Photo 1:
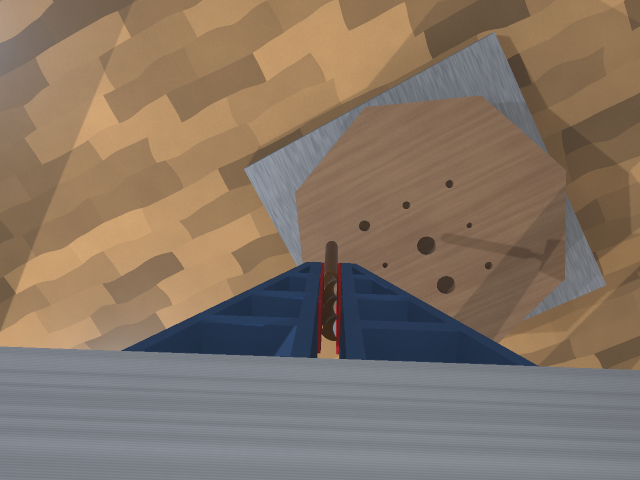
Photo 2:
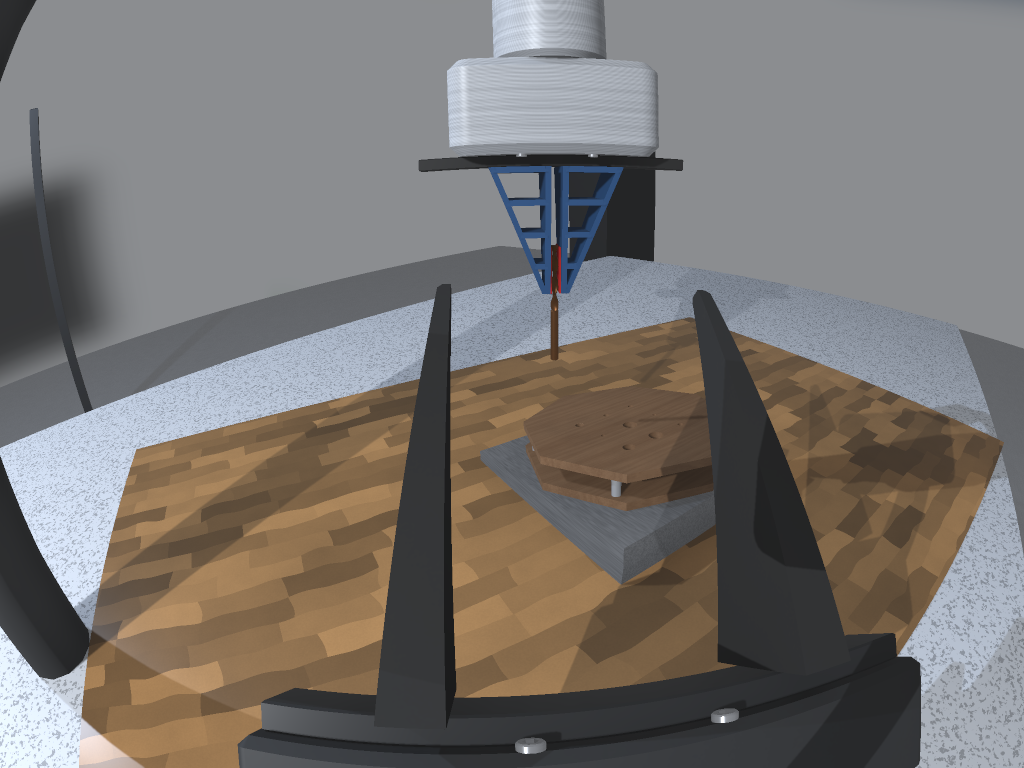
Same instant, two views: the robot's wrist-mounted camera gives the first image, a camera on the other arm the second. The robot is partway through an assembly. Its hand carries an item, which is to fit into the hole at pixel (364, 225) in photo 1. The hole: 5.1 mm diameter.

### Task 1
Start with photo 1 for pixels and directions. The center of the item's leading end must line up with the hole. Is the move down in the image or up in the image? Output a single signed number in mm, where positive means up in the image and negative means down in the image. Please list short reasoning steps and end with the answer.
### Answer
Leading end at [331, 246], hole at [364, 225]
Gap along the axis ≈ 41.3 mm
Pushed straight in, it lands at [338, 224]
Its miss has a component of 0.7 px up in the image
Scale that way ≈ 2.13 px/mm
Offset = 0.7 / 2.13 = 0.3 mm
Final answer: -0.3
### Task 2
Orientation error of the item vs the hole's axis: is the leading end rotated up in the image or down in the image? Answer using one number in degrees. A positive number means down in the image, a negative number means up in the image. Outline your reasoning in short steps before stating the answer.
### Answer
Leading end at [331, 246]
50 mm back along its center line: [329, 308]
If it were straight, that would be at [318, 290]
The difference has a component of 18.3 px down in the image
At about 3.52 px/mm, that's 18.3 / 3.52 = 5.2 mm
Its rear end leans asin(5.2 / 50) = 6° that way, so its leading end points up in the image
Final answer: -6
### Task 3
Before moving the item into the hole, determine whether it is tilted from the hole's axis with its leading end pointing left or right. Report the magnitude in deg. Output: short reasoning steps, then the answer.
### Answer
Leading end at [331, 246]
50 mm back along its center line: [329, 308]
If it were straight, that would be at [318, 290]
The difference has a component of 11.2 px right
At about 3.7 px/mm, that's 11.2 / 3.7 = 3.0 mm
Its rear end leans asin(3.0 / 50) = 3° that way, so its leading end points left
Final answer: 3 degrees left
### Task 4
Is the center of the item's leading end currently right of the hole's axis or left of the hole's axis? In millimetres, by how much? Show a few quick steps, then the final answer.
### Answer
Leading end at [331, 246], hole at [364, 225]
Gap along the axis ≈ 41.3 mm
Pushed straight in, it lands at [338, 224]
Its miss has a component of 26.7 px left
Scale that way ≈ 2.18 px/mm
Offset = 26.7 / 2.18 = 12.2 mm
Final answer: 12.2 mm left
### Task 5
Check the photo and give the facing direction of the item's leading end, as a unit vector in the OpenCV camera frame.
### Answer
[0.03, -0.31, 0.95]
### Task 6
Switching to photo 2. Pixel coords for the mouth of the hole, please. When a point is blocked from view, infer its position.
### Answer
[579, 425]
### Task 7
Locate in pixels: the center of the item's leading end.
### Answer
[554, 359]
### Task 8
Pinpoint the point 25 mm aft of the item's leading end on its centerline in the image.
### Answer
[554, 316]
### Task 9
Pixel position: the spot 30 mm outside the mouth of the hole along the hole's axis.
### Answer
[577, 376]
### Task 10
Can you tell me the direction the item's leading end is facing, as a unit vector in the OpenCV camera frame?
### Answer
[0.03, 0.91, 0.40]
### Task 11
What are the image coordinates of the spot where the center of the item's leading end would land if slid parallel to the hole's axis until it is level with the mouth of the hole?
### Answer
[559, 427]
